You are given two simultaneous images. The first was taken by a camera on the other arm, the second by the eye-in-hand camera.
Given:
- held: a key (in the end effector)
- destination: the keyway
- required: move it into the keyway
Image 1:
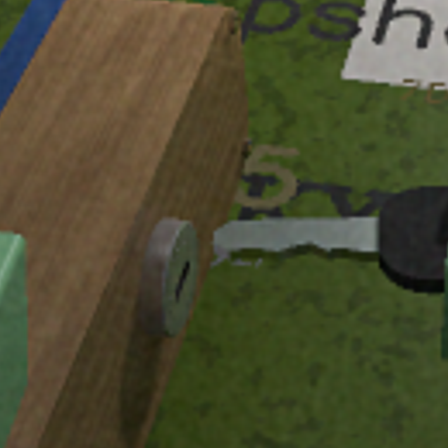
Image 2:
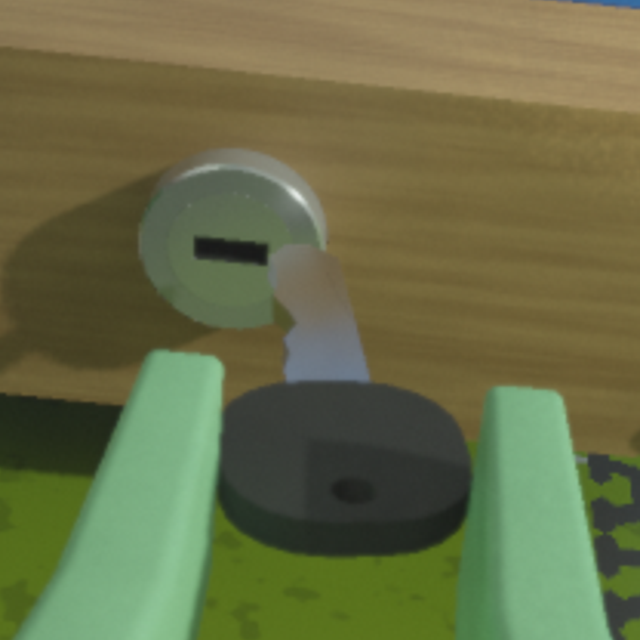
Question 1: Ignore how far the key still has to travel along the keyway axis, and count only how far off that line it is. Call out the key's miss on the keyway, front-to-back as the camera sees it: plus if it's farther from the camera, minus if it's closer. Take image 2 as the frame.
-3.4 mm

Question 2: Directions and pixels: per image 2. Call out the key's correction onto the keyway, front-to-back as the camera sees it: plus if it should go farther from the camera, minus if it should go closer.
+3.4 mm

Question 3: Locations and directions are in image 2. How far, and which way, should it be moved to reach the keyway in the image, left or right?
7.2 mm left

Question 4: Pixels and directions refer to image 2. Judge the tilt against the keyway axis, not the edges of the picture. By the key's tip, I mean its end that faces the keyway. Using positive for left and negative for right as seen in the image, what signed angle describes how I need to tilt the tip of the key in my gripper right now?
-10°

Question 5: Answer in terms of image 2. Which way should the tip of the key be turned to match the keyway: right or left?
Right

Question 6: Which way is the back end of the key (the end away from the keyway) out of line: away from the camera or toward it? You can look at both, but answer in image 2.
Toward it
